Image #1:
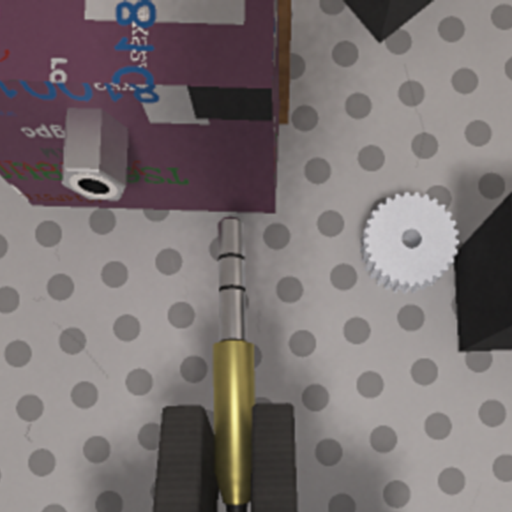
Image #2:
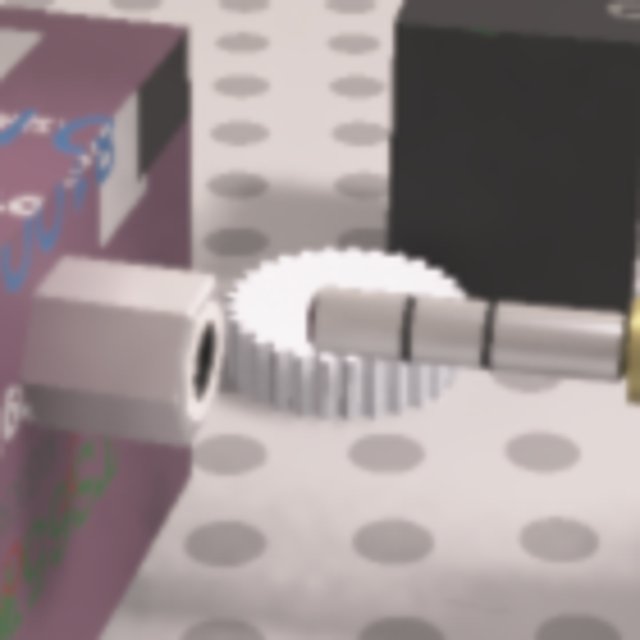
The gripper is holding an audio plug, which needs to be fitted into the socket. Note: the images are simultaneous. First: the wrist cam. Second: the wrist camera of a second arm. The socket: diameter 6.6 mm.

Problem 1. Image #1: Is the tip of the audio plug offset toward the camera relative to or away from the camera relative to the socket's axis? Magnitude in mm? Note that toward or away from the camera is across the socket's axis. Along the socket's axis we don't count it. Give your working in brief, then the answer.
Image #1: leading end at [230, 221], socket at [93, 186]
Image #2: leading end at [310, 318], socket at [204, 360]
Let g be the gap along the axis, d the offset away from image #1's camera, and s the offset to the right in image #1
s ≈ 30.4 mm
In image #1 it looks 0.8 mm out along the axis: 0.9 g + 0.44 d - 0.06 s = 0.8
In image #2 it looks -5.1 mm across the axis (down is positive): 0.97 d - 0.26 s = -5.1
Solving: g = 1.5 mm, d = 2.9 mm
Final answer: Away, 2.9 mm

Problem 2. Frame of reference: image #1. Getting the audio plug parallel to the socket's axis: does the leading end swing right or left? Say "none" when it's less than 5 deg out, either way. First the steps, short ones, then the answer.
Leading end at [230, 221]
50 mm back along its center line: [235, 429]
If it were straight, that would be at [222, 429]
The difference has a component of 11.6 px right
At about 4.21 px/mm, that's 11.6 / 4.21 = 2.8 mm
Its rear end leans asin(2.8 / 50) = 3° that way, so its leading end points left
Final answer: none
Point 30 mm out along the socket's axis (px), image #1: [87, 323]
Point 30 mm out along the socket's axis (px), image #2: [570, 408]
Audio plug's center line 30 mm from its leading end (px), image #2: [630, 350]
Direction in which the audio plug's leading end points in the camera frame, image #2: [-0.99, -0.08, 0.10]
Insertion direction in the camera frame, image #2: [-0.98, -0.10, 0.15]
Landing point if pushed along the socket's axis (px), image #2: [293, 316]
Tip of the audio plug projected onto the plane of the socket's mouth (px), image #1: [230, 214]

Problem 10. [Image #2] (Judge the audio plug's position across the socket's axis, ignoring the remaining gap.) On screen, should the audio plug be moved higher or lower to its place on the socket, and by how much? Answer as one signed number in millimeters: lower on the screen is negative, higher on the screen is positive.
-4.8 mm

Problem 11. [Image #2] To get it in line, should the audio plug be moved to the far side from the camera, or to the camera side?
To the camera side, 30.2 mm.

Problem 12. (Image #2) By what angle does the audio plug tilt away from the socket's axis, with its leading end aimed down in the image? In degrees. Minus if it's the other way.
2
